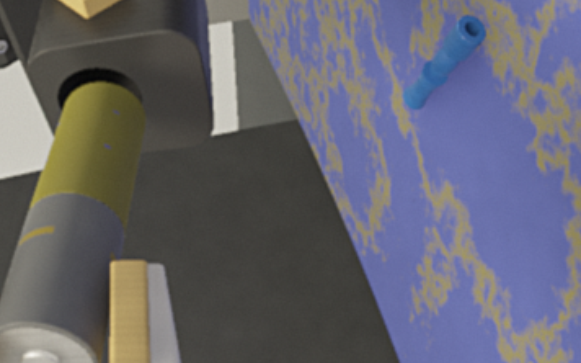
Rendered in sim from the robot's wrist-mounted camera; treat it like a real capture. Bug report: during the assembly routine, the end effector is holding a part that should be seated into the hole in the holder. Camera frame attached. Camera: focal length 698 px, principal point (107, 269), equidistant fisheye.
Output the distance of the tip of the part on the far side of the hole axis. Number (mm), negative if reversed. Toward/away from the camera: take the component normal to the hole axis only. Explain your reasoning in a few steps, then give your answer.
Tip at (105, 116), hole at (99, 99)
Gap along the axis ≈ 11.5 mm
Pushed straight in, it lands at (108, 82)
Its miss has a component of 18.4 px toward the camera
Scale that way ≈ 3.14 px/mm
Offset = 18.4 / 3.14 = 5.9 mm
So: -5.9
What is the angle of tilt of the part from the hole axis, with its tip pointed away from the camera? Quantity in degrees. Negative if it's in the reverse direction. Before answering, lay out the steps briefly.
If it were straight, the part would be seen about 44° from end-on
It's seen about 37° from end-on
Its rear end leans 44 - 37 = 7° toward the camera, so its tip points away from the camera
So: 7
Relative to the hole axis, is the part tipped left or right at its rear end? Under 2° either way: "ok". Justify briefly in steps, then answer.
Tip at (105, 116)
50 mm back along its center line: (60, 288)
If it were straight, that would be at (85, 313)
The difference has a component of 27.7 px left
At about 5.75 px/mm, that's 27.7 / 5.75 = 4.8 mm
Its rear end leans asin(4.8 / 50) = 6° that way, so its tip points right
So: left
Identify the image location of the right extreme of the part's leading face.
(145, 123)
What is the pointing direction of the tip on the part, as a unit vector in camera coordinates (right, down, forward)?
[0.15, -0.74, 0.66]
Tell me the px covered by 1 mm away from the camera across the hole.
3.1
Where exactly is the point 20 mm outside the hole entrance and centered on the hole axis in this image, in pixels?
(93, 161)
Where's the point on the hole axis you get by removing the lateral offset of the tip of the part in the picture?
(95, 134)
